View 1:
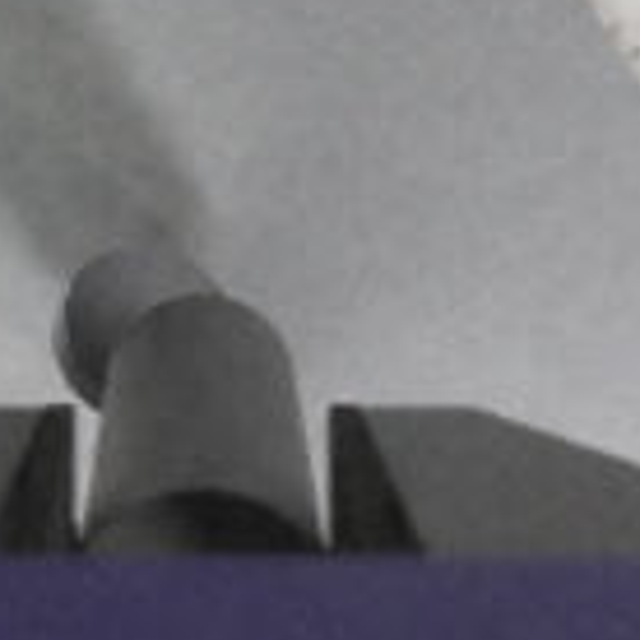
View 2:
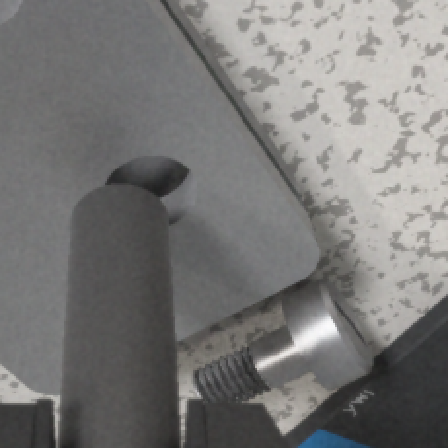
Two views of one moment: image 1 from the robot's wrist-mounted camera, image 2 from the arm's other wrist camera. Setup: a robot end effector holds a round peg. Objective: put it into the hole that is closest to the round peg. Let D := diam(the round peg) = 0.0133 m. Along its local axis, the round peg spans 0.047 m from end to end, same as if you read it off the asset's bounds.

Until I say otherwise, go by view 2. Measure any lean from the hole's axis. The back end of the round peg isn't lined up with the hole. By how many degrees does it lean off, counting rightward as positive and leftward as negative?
-4°

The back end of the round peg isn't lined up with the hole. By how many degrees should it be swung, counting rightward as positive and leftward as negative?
+4°

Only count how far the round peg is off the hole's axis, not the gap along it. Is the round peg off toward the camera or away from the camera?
toward the camera

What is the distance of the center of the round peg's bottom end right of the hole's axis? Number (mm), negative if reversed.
-4.7

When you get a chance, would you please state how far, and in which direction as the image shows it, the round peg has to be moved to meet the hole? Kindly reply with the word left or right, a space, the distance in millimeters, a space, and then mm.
right 4.7 mm
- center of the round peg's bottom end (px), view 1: (201, 386)
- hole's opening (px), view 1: (143, 337)
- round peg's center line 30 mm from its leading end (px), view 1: (201, 515)
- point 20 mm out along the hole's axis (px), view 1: (112, 404)
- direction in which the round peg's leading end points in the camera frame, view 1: [0.00, -0.27, 0.96]
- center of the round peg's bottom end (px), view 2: (119, 223)
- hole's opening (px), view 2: (150, 194)
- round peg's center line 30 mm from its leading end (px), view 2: (119, 396)
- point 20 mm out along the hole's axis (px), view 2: (165, 292)
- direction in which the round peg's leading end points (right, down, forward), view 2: [0.00, -0.70, 0.71]
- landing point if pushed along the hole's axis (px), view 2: (115, 186)
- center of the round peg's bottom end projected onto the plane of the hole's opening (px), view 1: (210, 360)
